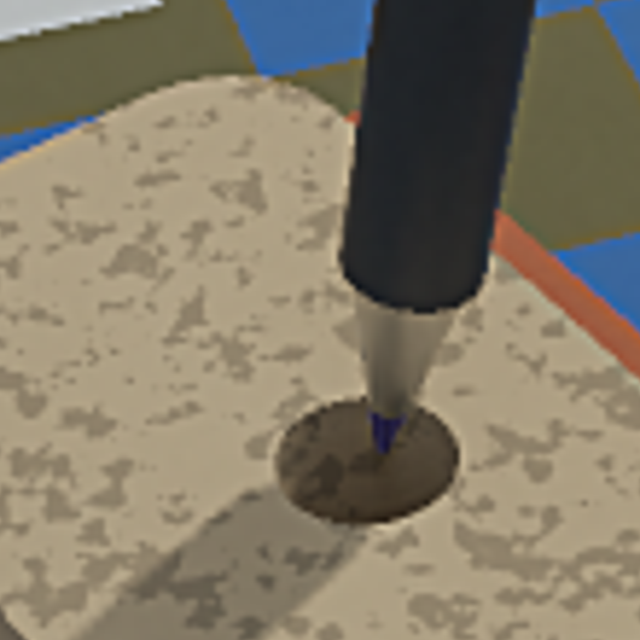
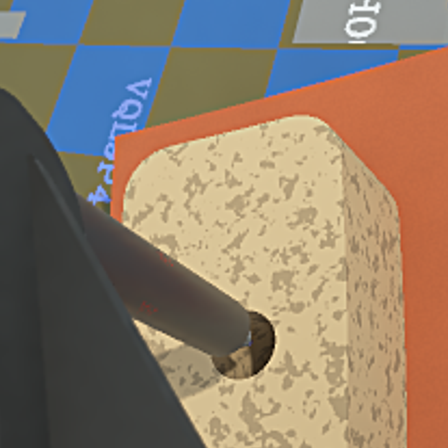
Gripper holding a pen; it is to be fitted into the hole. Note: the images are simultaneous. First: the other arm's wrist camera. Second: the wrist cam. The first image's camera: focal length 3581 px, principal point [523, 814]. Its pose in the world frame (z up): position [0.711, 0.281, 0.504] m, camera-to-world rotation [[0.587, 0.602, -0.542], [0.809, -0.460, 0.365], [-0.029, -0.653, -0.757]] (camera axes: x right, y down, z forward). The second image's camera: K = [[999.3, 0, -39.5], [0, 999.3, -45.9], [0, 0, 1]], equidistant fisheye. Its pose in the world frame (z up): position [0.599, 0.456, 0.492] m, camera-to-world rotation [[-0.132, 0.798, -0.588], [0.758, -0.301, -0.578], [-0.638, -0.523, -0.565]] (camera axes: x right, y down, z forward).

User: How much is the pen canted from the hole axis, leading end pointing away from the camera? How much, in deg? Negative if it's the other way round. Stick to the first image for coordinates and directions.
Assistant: 0.0
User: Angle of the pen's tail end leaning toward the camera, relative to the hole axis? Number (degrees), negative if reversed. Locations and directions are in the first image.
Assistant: 0.0
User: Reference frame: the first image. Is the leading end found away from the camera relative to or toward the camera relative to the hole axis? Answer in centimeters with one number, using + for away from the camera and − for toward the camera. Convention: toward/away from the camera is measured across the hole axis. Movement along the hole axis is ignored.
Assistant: 0.09
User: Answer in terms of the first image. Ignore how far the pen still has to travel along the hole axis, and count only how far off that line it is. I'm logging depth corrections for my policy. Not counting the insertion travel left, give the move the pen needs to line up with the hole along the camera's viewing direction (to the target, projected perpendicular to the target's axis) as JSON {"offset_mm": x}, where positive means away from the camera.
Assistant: {"offset_mm": -0.9}
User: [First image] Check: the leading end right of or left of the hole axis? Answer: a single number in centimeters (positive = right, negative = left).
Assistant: 0.12
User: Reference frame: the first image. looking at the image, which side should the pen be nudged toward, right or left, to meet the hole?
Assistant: left
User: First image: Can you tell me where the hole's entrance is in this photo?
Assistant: [366, 460]
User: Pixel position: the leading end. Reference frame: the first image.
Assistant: [382, 447]
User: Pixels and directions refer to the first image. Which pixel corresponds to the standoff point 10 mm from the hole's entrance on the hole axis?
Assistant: [357, 354]
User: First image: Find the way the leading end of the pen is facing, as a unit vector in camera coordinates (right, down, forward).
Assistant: [-0.15, 0.66, 0.74]
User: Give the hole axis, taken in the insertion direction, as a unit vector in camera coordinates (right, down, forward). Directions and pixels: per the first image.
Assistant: [0.03, 0.65, 0.76]
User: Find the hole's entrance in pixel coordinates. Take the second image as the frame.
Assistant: [242, 344]
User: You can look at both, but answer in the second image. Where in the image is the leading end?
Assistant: [249, 342]
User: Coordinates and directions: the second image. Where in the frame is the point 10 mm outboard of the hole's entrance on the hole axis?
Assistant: [218, 332]
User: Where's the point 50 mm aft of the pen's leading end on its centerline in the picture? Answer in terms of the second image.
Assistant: [149, 286]
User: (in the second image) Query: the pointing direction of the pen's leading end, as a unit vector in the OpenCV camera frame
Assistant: [0.52, 0.49, 0.70]
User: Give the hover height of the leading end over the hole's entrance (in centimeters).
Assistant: 0.02 cm
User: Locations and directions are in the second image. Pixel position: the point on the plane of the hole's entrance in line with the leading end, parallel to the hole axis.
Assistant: [249, 343]
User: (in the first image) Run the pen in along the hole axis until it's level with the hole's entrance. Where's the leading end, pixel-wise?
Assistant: [382, 449]
